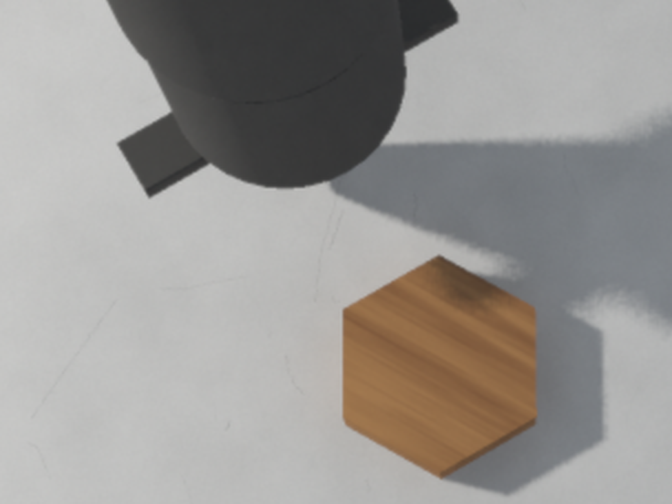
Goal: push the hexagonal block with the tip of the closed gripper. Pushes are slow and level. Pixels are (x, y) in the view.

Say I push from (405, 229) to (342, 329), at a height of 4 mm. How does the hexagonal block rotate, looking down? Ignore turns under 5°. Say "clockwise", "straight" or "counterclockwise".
counterclockwise
